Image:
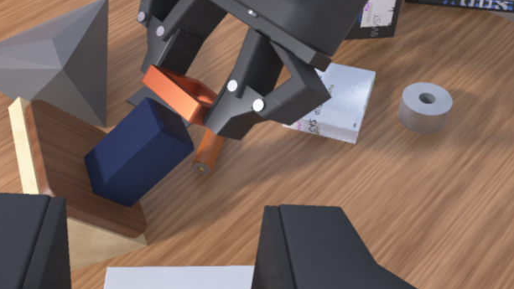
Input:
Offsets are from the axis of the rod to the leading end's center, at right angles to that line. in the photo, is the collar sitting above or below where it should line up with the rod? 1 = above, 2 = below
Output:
2
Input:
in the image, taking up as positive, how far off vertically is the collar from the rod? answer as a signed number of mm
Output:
-0.9 mm
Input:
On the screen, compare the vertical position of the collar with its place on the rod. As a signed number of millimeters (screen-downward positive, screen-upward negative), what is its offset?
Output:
+0.9 mm
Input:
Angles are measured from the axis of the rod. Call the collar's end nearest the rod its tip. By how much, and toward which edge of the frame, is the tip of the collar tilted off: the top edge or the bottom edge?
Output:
16° toward the bottom edge
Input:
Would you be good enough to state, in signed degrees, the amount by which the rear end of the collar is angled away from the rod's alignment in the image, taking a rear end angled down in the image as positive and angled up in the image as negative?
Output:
-16°
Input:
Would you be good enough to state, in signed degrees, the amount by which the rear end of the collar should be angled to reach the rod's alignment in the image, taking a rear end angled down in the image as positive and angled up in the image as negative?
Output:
+16°
